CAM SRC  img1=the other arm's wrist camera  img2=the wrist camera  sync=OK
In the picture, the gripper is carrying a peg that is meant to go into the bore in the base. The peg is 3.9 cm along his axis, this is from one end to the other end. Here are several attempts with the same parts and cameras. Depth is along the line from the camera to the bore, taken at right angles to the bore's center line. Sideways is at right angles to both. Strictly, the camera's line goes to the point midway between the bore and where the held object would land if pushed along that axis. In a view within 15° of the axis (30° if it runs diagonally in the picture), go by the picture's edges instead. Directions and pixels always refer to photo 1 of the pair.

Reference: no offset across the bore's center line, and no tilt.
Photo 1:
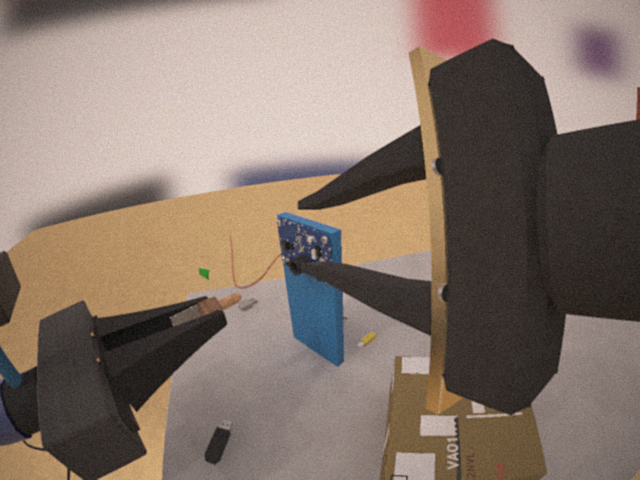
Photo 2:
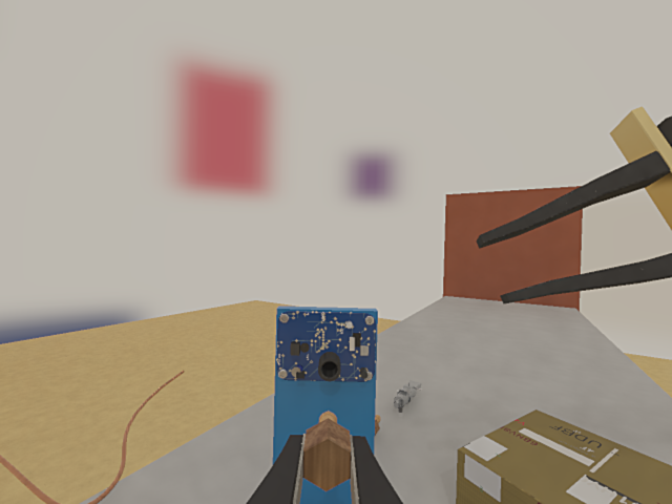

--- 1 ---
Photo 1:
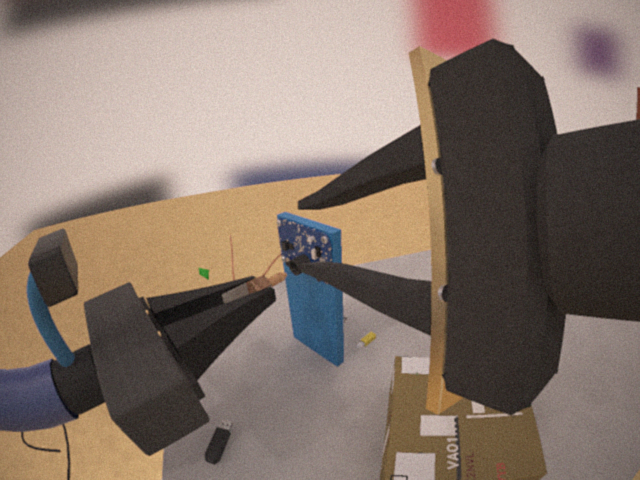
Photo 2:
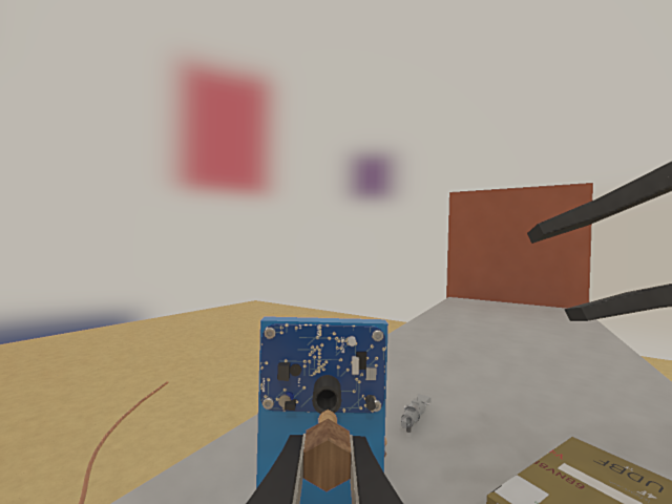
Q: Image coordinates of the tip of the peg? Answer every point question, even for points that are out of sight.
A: (285, 274)

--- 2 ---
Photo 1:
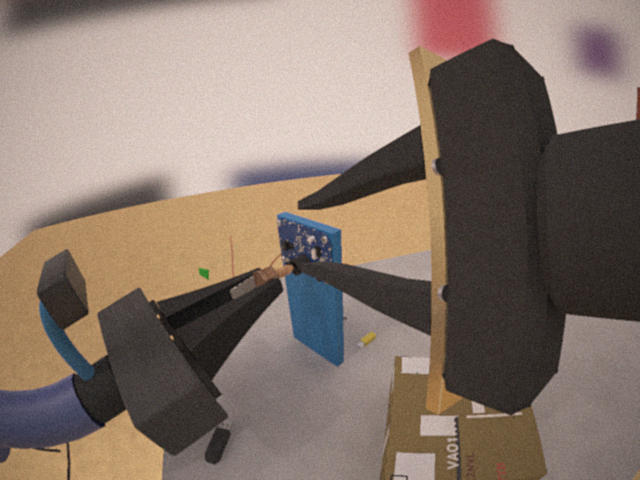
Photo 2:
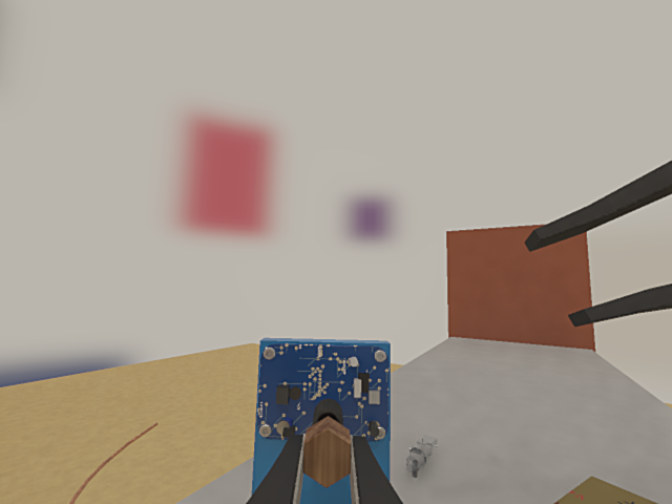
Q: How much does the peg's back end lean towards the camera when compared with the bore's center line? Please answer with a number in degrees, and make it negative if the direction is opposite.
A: 1.9
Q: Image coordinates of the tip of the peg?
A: (292, 267)

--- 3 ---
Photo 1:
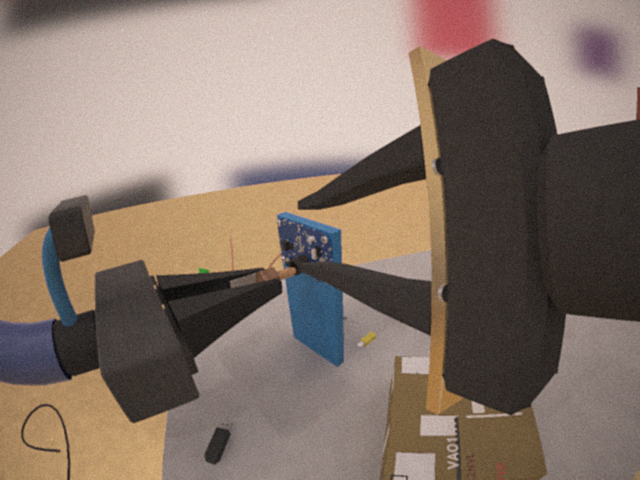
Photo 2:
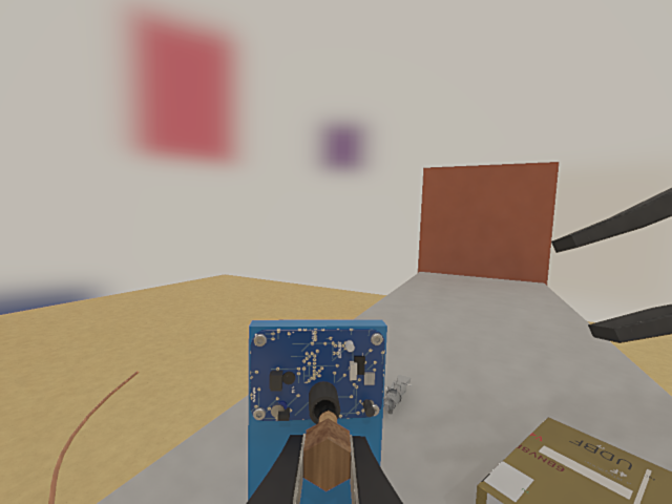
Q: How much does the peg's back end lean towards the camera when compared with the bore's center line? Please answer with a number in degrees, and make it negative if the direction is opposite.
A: -1.5
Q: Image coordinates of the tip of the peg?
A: (294, 270)

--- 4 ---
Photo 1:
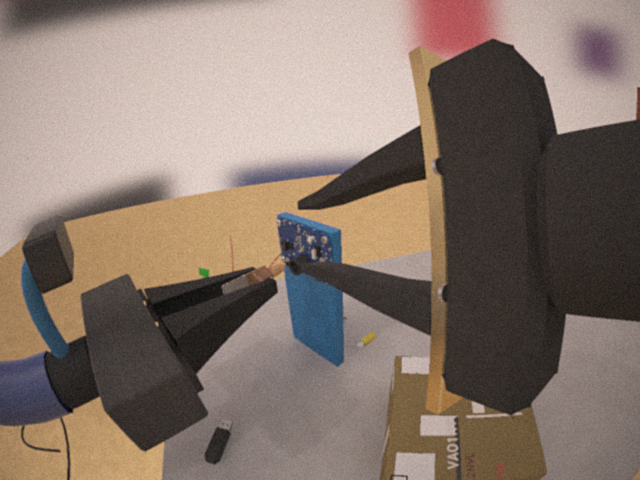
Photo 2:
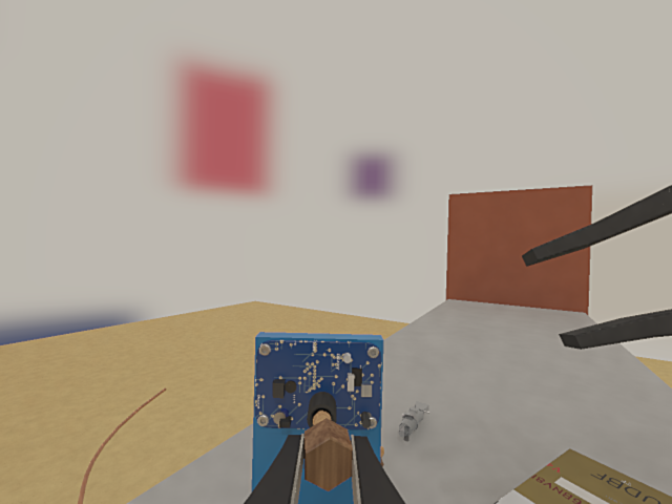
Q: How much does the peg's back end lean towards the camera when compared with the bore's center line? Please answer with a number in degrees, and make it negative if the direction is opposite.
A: 5.6
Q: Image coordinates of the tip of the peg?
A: (284, 264)
